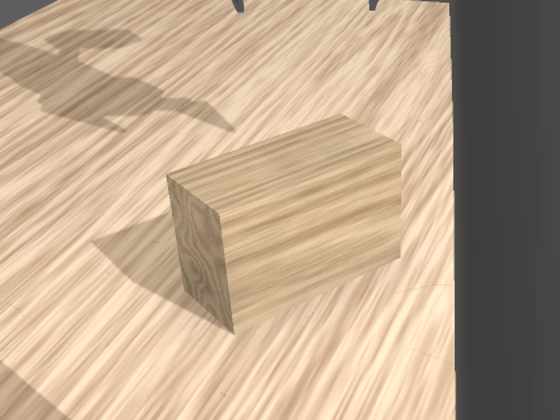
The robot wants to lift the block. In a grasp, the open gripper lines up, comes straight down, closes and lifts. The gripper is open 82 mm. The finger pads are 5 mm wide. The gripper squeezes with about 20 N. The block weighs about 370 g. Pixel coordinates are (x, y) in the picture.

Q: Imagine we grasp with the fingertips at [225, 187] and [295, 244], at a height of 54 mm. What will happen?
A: It's held firmly, and lifts cleanly.
